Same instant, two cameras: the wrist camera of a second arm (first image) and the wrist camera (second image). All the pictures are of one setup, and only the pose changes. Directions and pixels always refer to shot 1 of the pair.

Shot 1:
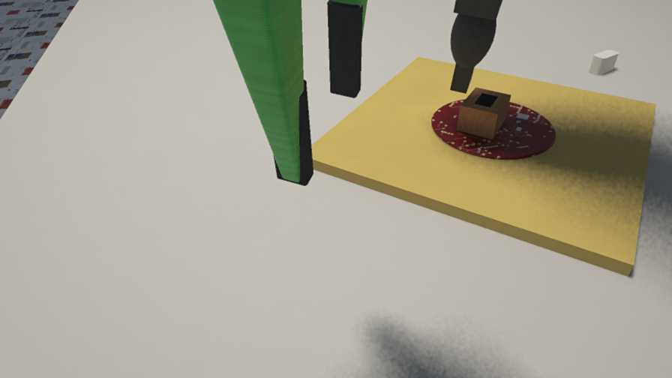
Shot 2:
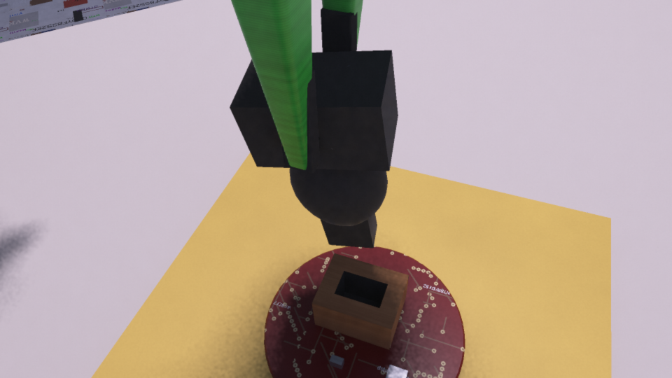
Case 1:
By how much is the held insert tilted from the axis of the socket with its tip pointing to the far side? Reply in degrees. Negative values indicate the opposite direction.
7
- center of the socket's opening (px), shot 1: (486, 100)
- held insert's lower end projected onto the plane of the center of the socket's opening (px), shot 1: (458, 99)

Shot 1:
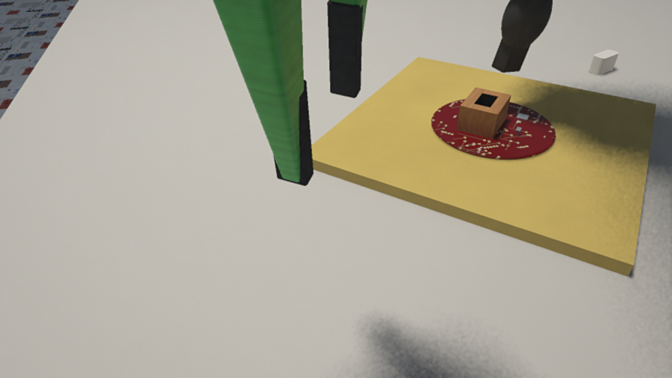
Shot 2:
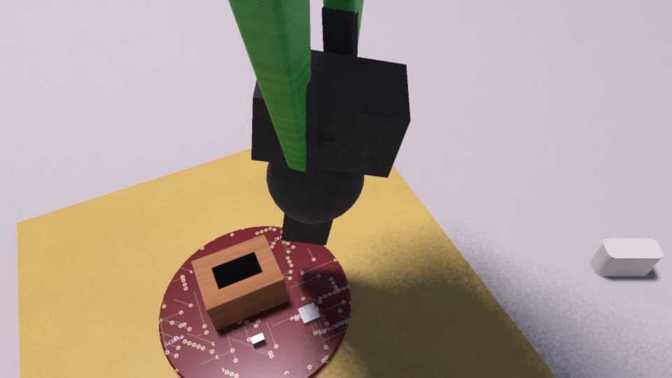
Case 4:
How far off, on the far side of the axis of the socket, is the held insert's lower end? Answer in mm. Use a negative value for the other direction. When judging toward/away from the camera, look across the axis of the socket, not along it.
26
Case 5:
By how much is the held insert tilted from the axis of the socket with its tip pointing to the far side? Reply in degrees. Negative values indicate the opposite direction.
-5
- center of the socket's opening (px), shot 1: (486, 100)
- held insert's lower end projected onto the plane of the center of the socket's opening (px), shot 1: (502, 84)

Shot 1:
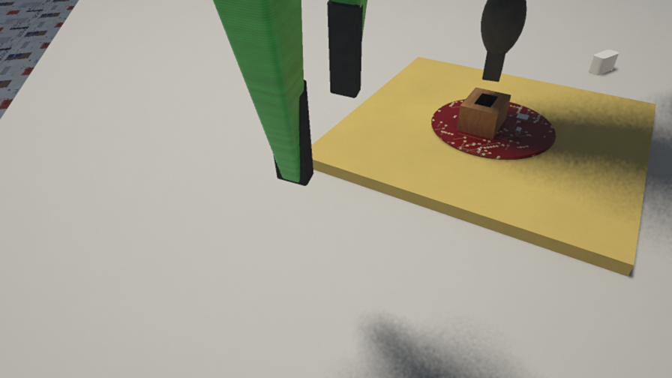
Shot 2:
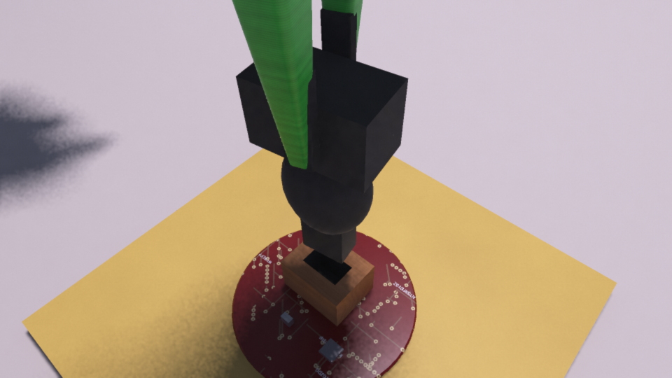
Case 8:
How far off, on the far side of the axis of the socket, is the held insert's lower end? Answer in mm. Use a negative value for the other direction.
2
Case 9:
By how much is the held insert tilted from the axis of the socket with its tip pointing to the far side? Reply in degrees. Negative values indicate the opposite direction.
0
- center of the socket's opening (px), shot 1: (486, 100)
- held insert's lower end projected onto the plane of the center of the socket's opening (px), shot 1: (487, 98)

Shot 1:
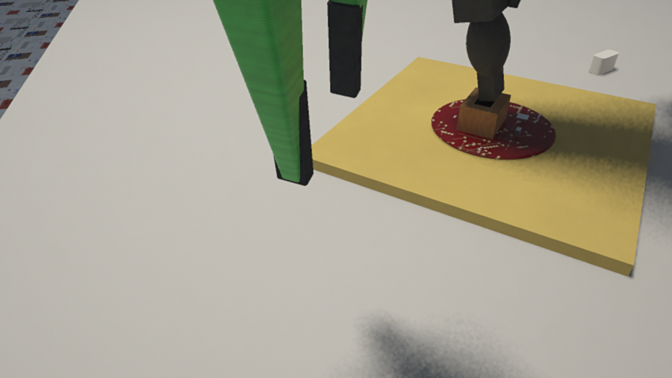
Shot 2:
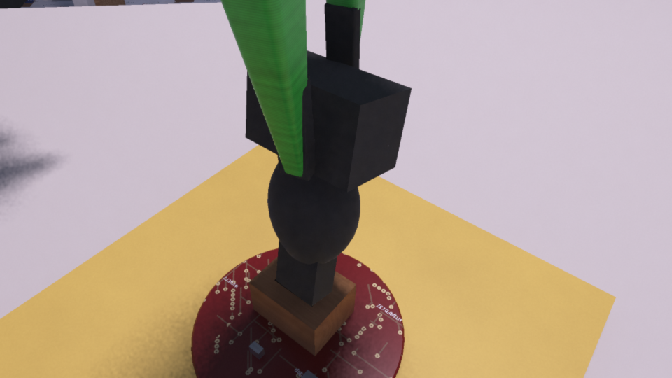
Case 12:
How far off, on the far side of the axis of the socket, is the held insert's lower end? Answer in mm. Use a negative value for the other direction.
2
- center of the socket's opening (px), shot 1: (486, 100)
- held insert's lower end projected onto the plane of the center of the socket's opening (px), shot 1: (491, 99)
